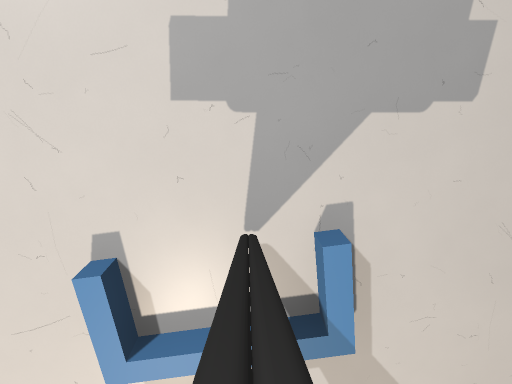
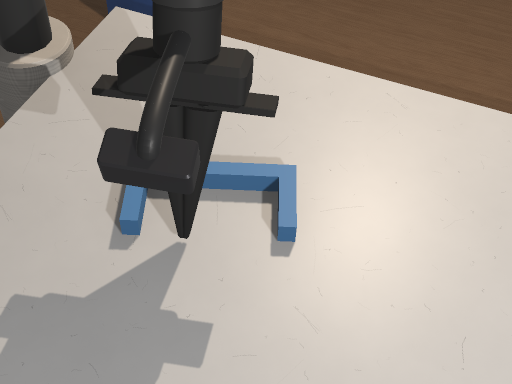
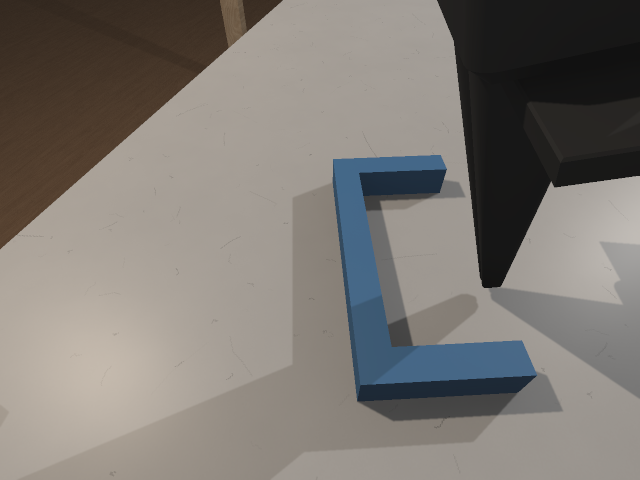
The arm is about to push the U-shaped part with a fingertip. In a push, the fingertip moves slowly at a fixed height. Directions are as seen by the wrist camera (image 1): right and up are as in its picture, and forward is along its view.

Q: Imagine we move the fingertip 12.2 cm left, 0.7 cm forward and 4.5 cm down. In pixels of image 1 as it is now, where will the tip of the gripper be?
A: [34, 315]

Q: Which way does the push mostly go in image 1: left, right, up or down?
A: left

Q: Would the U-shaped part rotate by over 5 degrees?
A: Yes.
